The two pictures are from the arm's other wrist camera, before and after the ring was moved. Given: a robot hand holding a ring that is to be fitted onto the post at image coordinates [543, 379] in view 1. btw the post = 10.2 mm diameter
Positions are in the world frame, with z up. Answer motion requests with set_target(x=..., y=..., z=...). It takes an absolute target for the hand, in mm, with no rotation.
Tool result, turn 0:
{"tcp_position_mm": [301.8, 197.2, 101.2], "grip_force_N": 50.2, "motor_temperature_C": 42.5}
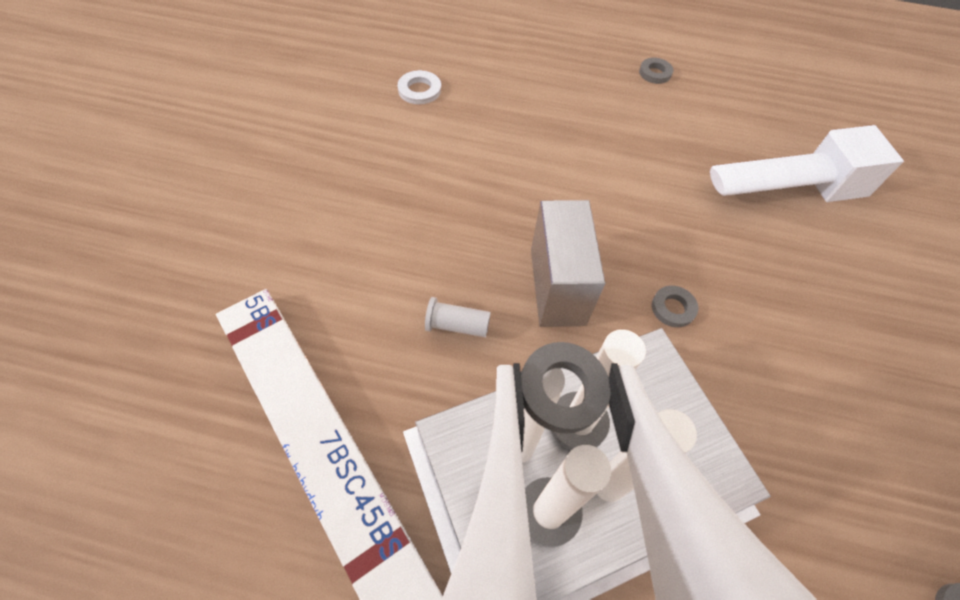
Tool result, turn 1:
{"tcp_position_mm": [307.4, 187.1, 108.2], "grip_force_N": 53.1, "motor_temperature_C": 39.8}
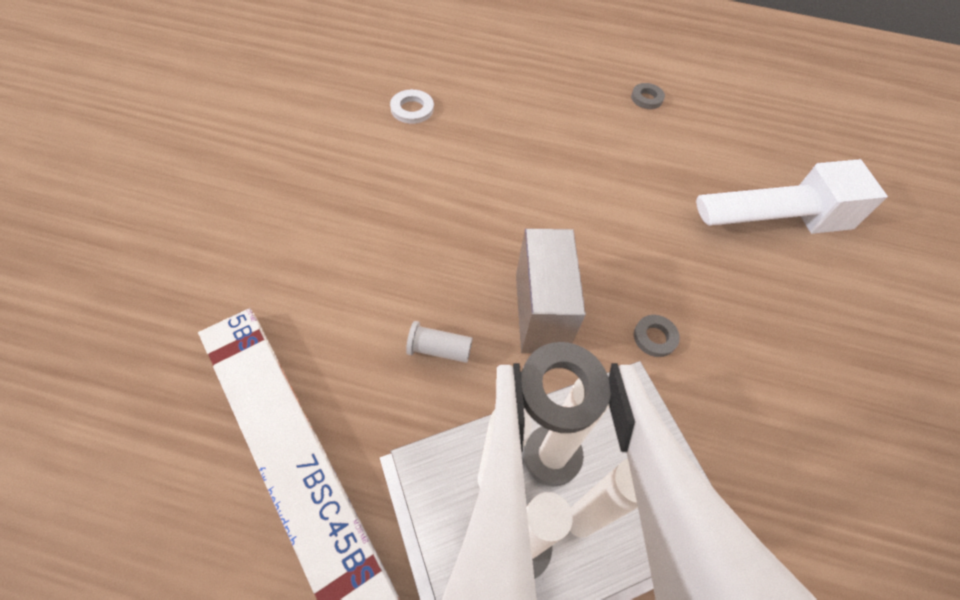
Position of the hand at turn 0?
[301.8, 197.2, 101.2]

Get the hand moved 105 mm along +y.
set_target(x=307.4, y=292.1, z=108.2)
